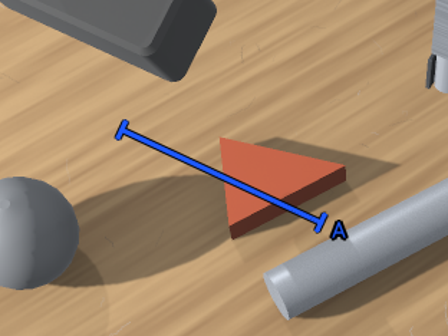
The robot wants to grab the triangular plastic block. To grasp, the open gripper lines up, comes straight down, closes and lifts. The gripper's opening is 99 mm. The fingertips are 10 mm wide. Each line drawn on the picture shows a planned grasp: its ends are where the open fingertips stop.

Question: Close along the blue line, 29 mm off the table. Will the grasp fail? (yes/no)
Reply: yes
